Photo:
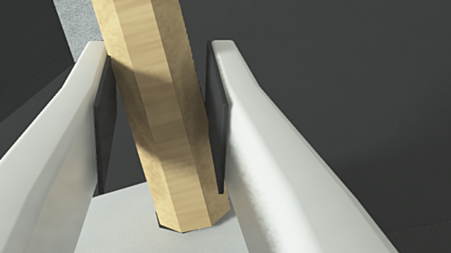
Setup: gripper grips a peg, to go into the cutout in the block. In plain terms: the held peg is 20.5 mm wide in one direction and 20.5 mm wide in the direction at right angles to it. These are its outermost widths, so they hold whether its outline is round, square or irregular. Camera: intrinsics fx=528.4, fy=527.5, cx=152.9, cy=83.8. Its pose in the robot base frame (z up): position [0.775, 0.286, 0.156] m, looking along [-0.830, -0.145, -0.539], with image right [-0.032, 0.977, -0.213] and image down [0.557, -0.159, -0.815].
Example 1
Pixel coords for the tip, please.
(194, 208)
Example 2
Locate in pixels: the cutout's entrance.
(191, 209)
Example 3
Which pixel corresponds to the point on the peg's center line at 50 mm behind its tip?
(149, 48)
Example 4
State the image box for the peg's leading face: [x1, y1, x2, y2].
[160, 187, 229, 231]
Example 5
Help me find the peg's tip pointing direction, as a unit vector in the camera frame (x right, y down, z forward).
[0.26, 0.91, 0.32]
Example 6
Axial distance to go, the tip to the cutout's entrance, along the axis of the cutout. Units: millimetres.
1.3 mm
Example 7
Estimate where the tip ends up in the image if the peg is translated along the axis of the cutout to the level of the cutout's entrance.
(195, 212)
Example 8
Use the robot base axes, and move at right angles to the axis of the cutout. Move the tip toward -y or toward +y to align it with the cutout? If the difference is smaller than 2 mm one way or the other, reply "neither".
neither
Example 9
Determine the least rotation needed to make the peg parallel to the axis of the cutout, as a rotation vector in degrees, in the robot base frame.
[0, -1, 0]
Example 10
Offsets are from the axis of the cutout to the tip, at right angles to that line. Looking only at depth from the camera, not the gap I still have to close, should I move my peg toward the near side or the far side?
Toward the far side.
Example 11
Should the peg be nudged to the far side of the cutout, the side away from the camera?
Yes
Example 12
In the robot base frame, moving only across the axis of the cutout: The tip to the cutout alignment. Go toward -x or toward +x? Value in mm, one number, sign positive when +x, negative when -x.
-1.6
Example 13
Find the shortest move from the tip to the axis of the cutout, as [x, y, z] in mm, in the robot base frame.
[-1.6, -1.2, -0.5]
